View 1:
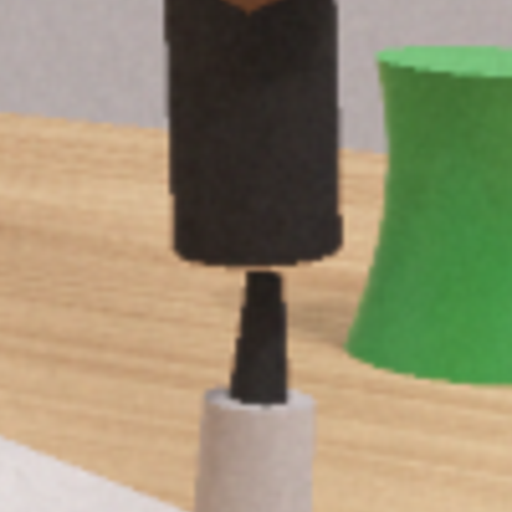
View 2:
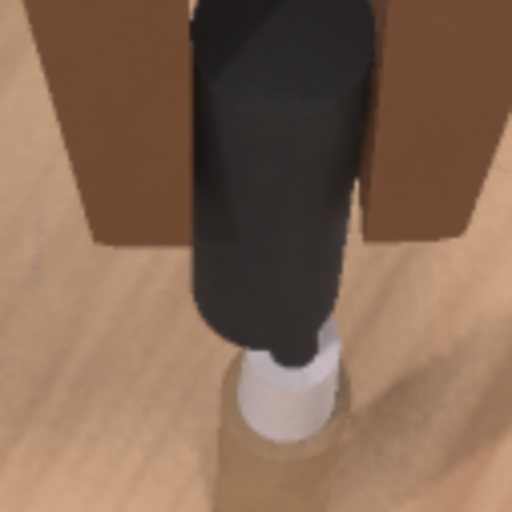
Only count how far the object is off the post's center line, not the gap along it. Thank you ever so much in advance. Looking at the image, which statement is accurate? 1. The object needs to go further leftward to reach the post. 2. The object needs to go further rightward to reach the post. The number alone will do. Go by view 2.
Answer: 2
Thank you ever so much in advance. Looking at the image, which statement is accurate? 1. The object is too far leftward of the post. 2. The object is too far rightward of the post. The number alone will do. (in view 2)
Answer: 1
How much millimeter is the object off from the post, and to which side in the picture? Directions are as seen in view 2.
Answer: 3 mm to the left
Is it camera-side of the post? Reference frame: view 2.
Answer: No.
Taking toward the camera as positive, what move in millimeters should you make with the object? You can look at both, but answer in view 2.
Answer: 1 mm
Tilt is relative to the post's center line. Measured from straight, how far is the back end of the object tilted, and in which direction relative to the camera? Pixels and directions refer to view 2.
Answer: 5°, away from the camera
